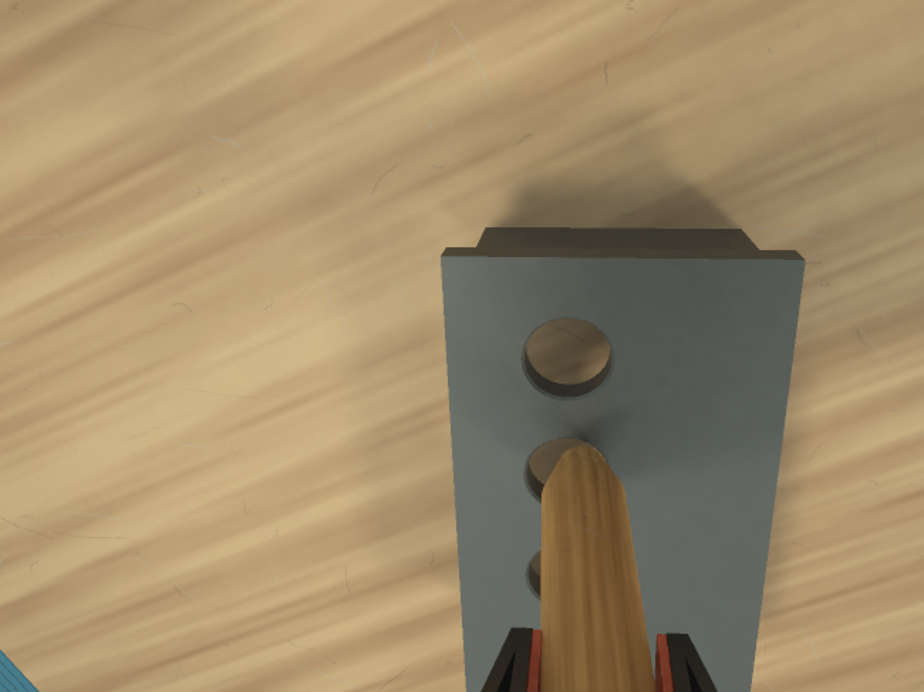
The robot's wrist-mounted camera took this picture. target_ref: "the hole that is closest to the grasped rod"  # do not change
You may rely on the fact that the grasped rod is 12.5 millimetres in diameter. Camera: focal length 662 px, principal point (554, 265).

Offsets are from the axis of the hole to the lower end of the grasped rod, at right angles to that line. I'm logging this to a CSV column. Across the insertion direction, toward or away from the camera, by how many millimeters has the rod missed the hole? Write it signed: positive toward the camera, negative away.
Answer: 4
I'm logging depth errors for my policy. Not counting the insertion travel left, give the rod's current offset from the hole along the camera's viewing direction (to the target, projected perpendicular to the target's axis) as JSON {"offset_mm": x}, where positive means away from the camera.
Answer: {"offset_mm": -4}
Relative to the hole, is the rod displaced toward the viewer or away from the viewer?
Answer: Toward the viewer
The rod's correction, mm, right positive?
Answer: -2 mm
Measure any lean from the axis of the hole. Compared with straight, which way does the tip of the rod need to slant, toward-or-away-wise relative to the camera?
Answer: Away from the camera
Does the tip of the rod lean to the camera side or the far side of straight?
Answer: It leans to the camera side, by 5°.
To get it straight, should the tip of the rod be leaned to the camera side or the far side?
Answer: Lean it 5° to the far side.
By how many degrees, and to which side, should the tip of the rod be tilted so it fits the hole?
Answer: 3° to the right
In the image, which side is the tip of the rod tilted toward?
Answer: Left
